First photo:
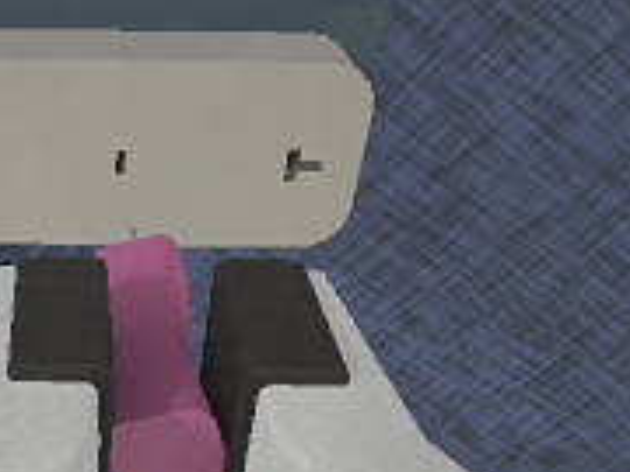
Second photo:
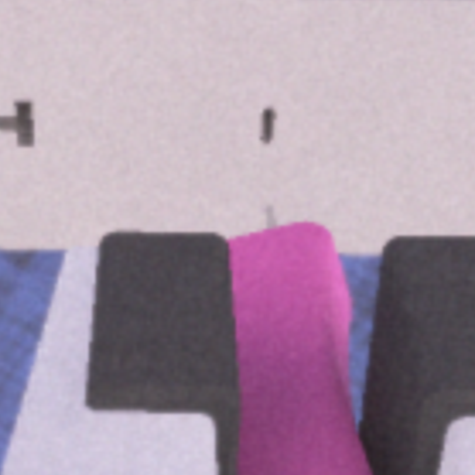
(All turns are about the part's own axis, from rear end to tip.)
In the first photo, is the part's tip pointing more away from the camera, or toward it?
Away
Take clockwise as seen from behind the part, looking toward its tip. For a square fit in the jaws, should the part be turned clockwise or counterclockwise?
Clockwise
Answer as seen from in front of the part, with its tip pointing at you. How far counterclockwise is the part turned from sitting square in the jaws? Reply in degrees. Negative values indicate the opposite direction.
-17
